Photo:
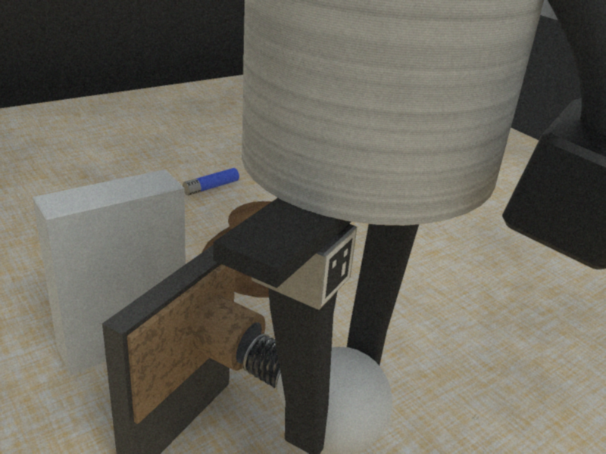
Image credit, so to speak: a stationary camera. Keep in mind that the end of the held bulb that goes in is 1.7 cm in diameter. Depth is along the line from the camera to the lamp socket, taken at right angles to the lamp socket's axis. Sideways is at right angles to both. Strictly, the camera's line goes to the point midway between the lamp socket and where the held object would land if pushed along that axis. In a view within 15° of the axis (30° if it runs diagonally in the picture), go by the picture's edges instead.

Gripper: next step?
Swing the held bulb's back end 3 deg up in the image, pivoting on its leading end. Shift the held bulb 2.2 mm up in the image. Then slide it straight in.
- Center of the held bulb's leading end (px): (254, 352)
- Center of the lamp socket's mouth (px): (249, 342)
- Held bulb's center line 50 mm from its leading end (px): (364, 414)
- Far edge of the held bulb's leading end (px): (261, 355)
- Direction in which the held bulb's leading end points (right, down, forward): [-0.83, -0.36, 0.43]
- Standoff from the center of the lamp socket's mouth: 3.9 mm
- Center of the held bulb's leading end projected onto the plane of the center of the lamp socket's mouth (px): (246, 347)
